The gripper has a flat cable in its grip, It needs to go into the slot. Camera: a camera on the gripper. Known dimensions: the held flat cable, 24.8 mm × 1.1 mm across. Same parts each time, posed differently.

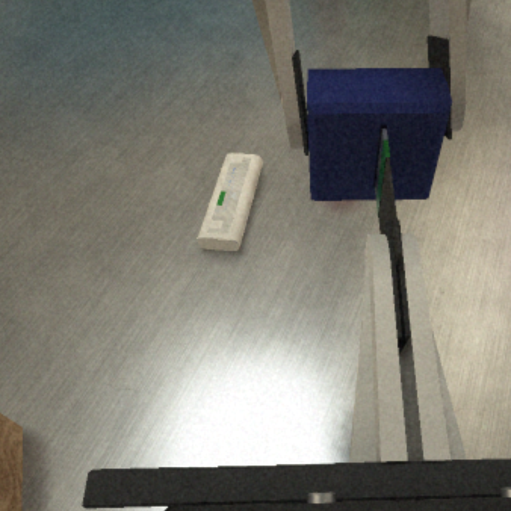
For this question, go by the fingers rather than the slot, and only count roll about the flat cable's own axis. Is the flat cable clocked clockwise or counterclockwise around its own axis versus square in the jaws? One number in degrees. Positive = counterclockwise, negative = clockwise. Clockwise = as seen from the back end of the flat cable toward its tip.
0
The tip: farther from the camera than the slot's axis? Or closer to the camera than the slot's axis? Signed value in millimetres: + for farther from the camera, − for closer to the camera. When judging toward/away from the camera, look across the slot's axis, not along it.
0
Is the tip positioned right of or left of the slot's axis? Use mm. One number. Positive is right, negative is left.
0
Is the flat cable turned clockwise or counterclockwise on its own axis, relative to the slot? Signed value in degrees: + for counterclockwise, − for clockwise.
0
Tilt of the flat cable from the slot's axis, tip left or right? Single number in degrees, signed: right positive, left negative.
0
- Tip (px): (380, 161)
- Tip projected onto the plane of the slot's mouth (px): (380, 159)
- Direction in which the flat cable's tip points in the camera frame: [-0.03, -0.77, 0.64]

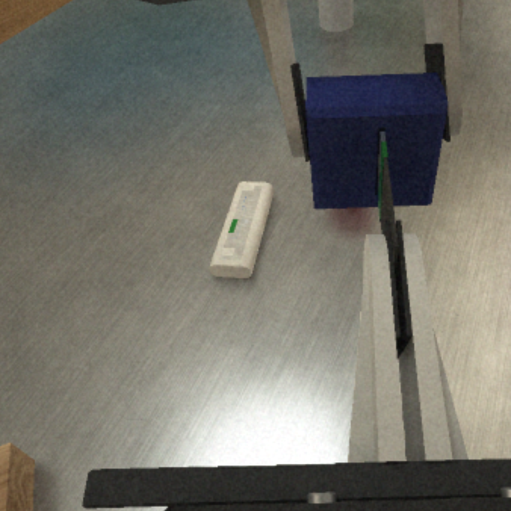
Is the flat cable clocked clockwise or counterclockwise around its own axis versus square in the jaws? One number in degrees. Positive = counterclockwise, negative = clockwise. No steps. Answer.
2
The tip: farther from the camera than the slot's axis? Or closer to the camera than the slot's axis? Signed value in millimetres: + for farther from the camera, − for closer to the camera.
0
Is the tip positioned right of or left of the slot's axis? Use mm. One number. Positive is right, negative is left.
0
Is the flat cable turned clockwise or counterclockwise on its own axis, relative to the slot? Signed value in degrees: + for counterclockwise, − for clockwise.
0
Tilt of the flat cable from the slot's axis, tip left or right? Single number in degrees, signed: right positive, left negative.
0
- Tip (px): (380, 165)
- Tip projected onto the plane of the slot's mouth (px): (380, 163)
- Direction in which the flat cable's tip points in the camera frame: [-0.02, -0.72, 0.70]

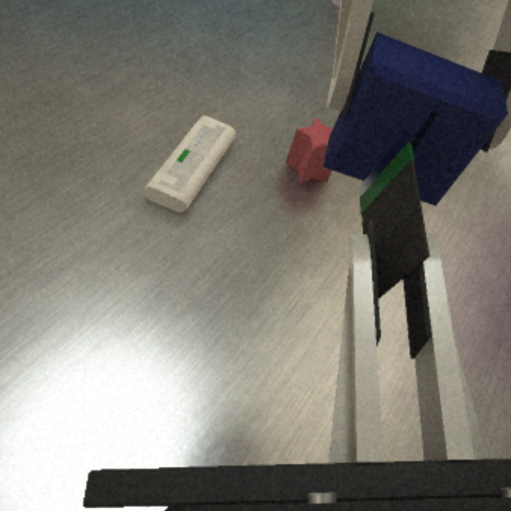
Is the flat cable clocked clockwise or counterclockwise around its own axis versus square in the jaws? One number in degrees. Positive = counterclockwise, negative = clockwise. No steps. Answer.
-27
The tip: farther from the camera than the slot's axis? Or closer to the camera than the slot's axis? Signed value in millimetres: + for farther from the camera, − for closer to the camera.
5
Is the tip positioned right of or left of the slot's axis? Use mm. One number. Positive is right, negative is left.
-8
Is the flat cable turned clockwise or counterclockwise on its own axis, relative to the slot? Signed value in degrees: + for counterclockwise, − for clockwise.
-9
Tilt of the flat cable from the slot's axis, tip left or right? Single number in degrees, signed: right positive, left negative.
-10
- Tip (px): (382, 161)
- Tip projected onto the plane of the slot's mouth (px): (382, 158)
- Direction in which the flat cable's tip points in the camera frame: [-0.03, -0.77, 0.64]

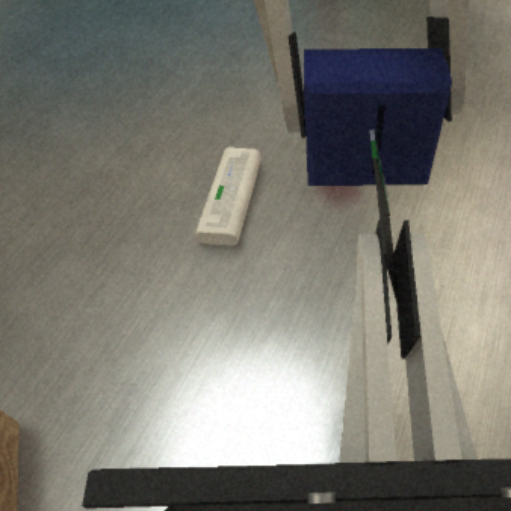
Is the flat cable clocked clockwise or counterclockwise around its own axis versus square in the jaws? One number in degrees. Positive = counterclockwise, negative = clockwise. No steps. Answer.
13
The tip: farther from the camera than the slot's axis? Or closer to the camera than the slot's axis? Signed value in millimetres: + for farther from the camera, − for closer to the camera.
5
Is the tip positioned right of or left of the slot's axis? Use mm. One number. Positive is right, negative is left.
0
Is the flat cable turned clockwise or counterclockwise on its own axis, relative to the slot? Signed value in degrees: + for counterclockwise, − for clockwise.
13
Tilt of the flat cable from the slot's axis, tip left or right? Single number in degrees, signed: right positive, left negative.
0
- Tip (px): (378, 161)
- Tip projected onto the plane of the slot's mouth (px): (378, 154)
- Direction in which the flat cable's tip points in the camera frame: [-0.03, -0.77, 0.64]

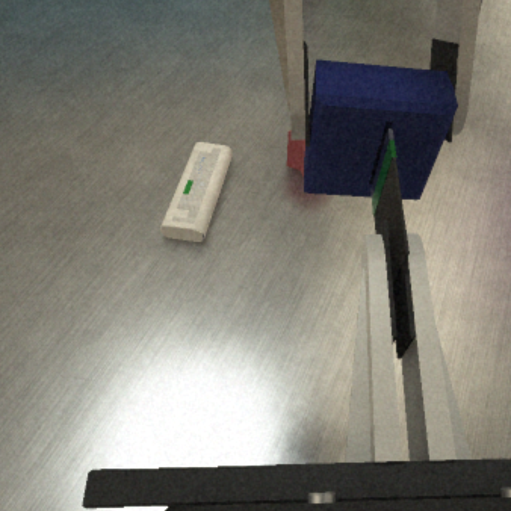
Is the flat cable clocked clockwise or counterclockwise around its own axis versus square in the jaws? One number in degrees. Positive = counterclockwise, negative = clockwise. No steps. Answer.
-7
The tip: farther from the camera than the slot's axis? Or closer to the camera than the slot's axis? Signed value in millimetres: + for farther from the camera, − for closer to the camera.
0
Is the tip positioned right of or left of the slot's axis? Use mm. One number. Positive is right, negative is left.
0
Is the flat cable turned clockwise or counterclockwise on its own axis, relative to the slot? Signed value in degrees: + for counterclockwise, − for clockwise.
0
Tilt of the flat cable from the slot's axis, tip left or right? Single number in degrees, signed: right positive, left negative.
0
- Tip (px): (380, 161)
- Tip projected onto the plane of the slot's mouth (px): (380, 155)
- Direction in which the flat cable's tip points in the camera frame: [-0.03, -0.77, 0.64]

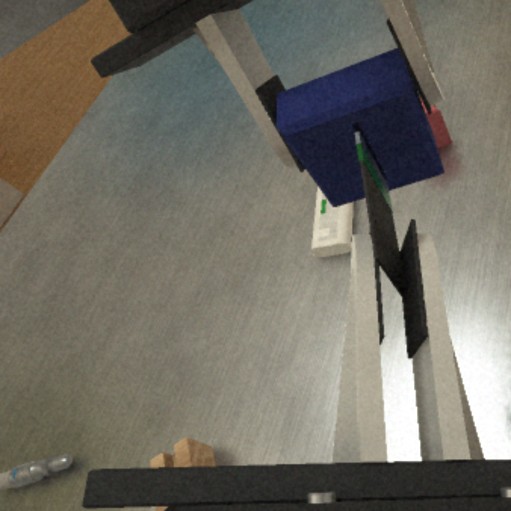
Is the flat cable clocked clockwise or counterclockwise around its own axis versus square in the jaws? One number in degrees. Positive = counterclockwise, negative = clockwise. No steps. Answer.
23
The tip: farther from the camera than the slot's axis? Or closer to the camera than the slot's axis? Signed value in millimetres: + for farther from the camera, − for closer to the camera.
0
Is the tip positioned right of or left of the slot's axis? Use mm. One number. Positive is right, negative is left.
0
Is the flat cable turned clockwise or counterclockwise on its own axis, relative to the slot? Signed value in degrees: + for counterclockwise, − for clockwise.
0
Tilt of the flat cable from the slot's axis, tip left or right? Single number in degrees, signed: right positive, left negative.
0
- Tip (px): (372, 161)
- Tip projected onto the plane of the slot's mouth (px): (371, 153)
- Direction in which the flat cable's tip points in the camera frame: [-0.08, -0.77, 0.63]
